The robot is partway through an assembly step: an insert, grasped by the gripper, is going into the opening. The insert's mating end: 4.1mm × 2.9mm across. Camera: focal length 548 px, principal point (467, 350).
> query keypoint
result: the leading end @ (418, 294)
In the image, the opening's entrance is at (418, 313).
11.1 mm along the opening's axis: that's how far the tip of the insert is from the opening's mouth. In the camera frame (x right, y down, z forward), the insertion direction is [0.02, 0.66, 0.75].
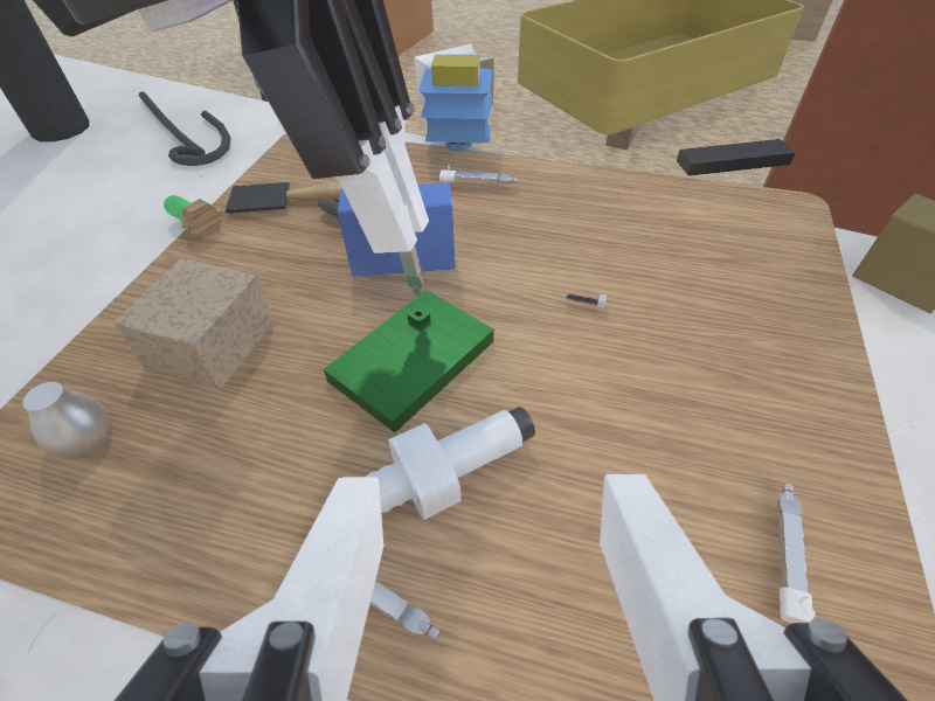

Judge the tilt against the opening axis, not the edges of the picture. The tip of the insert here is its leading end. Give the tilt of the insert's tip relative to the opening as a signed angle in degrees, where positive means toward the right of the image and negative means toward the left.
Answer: +5.6°
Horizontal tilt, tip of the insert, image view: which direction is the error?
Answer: Right
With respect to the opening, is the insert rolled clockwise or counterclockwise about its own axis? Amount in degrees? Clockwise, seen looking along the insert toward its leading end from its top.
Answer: Can't tell exactly from this view: probably between 1.0° counterclockwise and 52.0° counterclockwise. I'd look again from closer, or from another side.
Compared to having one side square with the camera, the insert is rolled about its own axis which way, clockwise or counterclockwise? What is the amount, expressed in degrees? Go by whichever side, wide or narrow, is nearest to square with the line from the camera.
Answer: Unclear from this view: probably between 74.0° clockwise and 23.0° clockwise. A closer look or another angle would help.
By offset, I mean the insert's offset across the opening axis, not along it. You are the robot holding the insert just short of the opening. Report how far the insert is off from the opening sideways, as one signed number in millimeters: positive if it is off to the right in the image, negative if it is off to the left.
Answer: +1.2 mm
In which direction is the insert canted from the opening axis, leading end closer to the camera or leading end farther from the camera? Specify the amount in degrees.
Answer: 0.4° farther
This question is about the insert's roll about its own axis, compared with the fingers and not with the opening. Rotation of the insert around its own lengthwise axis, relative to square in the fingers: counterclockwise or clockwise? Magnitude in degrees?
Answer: Can't tell exactly from this view: somewhere between 16.0° clockwise and 35.0° counterclockwise. A closer look or another angle would help.
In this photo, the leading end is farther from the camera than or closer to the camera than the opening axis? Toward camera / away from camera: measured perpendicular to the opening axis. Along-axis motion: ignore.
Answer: farther
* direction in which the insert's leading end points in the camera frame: [0.12, 0.64, 0.76]
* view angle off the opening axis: 45.8°
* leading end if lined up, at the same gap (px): (416, 298)
